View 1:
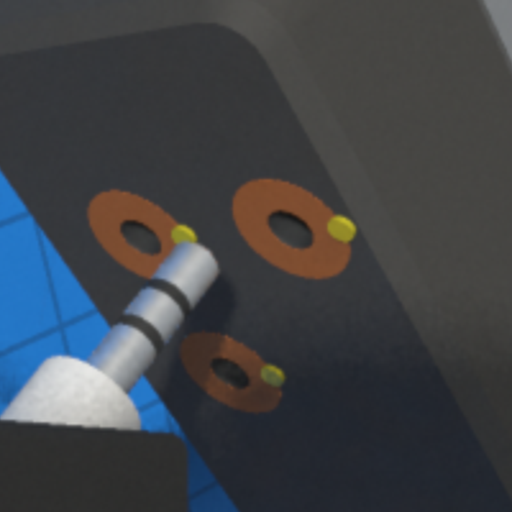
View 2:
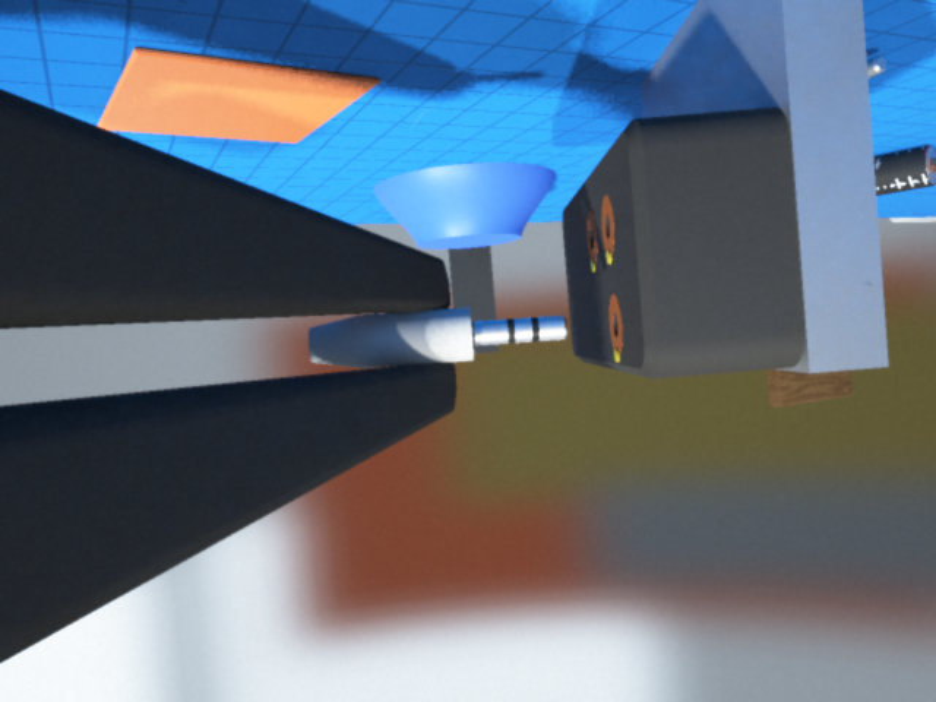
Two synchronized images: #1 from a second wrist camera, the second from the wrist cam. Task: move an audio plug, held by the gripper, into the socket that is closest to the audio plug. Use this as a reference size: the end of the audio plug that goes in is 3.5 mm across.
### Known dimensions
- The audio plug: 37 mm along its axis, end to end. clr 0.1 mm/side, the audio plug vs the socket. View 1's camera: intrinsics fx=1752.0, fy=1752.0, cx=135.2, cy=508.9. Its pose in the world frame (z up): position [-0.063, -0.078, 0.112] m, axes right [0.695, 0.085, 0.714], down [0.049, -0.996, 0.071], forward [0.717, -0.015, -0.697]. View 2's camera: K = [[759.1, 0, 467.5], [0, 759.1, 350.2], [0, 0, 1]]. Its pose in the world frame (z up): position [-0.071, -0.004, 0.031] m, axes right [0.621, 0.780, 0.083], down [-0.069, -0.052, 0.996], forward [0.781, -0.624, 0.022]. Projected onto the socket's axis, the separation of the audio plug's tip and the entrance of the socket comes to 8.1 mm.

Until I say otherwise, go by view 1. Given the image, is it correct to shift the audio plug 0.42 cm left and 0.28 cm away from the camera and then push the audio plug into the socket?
Not yet. That move goes the wrong way. Swing the audio plug's rear end 2.1° right, pivoting on its tip. Shift the audio plug 0.42 cm right and 0.28 cm away from the camera. Then push it straight in.
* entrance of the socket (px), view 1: [290, 229]
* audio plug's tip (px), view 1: [200, 256]
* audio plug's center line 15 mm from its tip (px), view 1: [81, 410]
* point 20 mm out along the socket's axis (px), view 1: [153, 434]
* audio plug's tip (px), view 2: [566, 327]
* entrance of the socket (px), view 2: [615, 324]
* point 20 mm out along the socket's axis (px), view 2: [484, 335]
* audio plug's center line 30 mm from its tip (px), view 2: [360, 341]
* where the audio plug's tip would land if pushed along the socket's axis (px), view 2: [622, 322]
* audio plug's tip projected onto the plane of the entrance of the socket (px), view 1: [256, 176]
